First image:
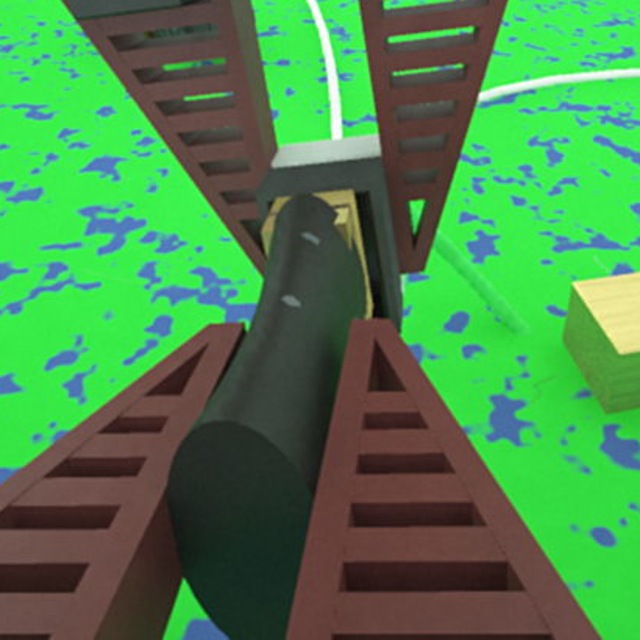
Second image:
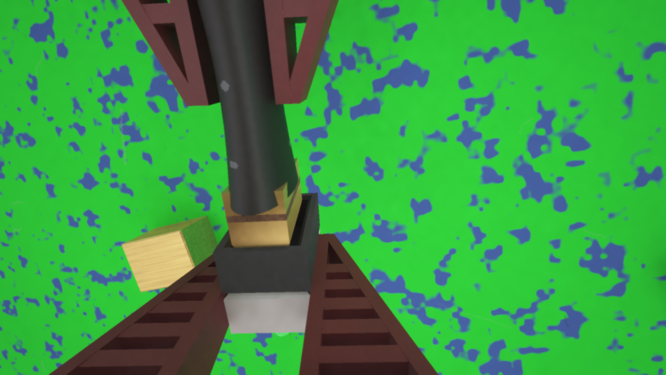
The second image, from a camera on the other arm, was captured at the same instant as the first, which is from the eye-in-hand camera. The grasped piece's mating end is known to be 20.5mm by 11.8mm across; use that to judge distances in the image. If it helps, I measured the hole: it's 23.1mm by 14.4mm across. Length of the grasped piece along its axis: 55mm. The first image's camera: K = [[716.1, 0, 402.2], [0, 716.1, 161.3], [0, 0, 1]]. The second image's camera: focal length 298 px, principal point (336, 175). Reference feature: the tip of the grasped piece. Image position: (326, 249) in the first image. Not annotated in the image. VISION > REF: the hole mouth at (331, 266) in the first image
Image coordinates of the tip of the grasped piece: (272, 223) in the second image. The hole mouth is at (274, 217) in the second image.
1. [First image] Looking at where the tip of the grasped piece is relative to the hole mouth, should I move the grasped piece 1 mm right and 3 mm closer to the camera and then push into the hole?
Not yet. That move goes the wrong way. Shift the grasped piece 1 mm right and 3 mm farther from the camera. Then push it straight in.
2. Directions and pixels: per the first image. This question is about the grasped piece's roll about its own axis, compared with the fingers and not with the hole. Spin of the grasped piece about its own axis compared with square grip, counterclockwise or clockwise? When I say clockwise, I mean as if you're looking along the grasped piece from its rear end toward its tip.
Counterclockwise
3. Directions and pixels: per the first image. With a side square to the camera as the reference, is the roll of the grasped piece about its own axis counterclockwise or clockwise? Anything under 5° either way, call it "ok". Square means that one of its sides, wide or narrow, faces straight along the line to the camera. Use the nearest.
Counterclockwise
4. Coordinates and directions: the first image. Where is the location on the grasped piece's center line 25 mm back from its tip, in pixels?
(303, 343)
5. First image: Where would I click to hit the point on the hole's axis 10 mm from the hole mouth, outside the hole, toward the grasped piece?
(322, 299)
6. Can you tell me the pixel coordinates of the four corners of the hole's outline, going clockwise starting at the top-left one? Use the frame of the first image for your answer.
(273, 206), (364, 196), (385, 323), (299, 331)
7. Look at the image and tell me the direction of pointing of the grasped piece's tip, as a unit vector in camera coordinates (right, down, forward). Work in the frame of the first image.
[0.02, -0.36, 0.93]
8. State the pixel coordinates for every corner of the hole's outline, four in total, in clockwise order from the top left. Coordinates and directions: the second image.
(257, 198), (308, 196), (297, 243), (228, 245)
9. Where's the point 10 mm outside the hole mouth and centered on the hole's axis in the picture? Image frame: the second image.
(269, 179)
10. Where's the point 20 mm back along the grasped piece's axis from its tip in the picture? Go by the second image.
(260, 140)
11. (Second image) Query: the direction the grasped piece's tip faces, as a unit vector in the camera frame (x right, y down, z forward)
[0.05, 0.93, 0.36]
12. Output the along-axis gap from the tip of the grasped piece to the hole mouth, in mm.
0
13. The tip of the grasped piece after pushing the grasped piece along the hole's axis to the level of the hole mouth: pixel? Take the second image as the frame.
(272, 223)
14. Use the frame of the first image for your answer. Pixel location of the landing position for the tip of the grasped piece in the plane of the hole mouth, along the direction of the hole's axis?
(326, 249)
